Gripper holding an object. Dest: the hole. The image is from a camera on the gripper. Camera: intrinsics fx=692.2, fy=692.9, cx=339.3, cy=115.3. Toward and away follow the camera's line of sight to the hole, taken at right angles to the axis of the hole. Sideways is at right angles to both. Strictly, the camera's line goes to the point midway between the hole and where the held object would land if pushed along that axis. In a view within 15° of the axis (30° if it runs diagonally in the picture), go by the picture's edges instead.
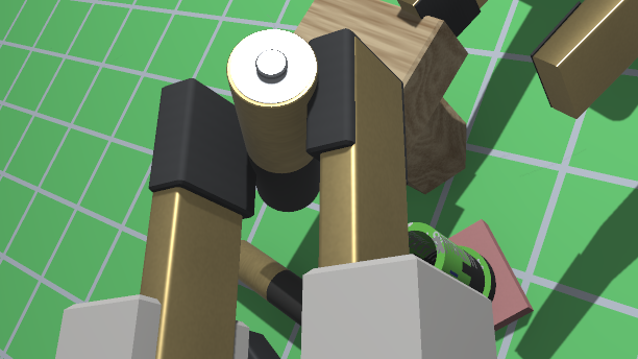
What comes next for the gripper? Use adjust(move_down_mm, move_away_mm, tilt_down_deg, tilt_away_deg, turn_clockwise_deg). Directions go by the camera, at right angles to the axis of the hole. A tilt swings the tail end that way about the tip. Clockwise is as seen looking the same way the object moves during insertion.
adjust(0.0, -0.2, 16, 26, 0)
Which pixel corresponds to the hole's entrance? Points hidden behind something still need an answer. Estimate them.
(412, 256)
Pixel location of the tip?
(288, 181)
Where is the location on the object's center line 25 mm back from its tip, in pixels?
(281, 133)
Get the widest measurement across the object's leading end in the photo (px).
65
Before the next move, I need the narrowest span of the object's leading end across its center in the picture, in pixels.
60
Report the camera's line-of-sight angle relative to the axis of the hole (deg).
28
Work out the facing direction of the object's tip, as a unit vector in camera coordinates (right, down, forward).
[-0.01, 0.44, 0.90]
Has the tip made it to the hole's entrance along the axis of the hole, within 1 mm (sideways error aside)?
No
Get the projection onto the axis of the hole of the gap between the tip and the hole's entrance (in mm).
65.1
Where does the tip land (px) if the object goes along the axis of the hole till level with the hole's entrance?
(411, 255)
